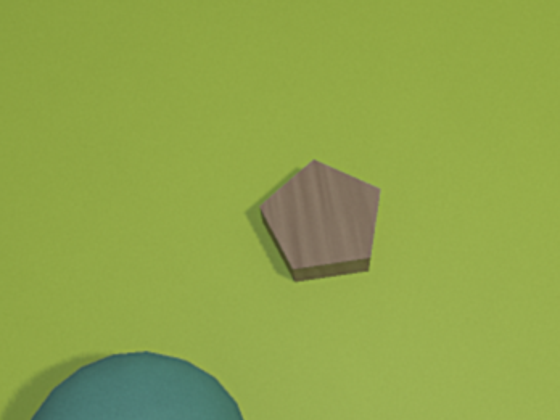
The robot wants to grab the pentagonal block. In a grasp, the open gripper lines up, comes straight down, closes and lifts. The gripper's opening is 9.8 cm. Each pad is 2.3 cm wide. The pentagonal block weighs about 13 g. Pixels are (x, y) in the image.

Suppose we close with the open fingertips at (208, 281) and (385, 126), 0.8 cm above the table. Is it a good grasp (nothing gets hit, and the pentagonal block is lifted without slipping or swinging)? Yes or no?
Yes
